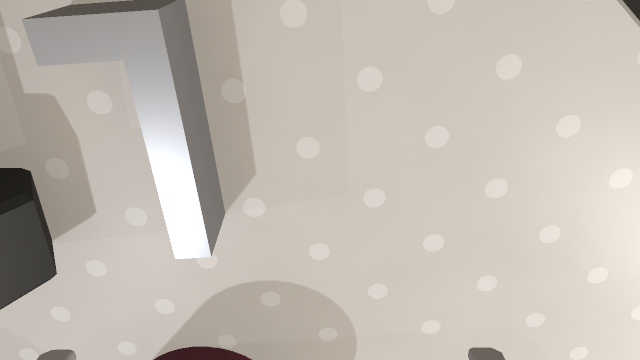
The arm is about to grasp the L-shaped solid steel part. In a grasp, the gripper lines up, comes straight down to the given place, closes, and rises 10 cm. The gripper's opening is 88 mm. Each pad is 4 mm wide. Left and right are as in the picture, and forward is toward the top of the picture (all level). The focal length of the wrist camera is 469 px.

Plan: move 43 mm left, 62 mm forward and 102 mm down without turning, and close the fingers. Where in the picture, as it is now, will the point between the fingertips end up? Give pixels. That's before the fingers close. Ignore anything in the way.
(165, 0)

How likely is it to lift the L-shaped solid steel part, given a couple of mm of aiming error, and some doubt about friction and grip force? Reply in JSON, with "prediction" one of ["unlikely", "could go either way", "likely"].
{"prediction": "unlikely"}
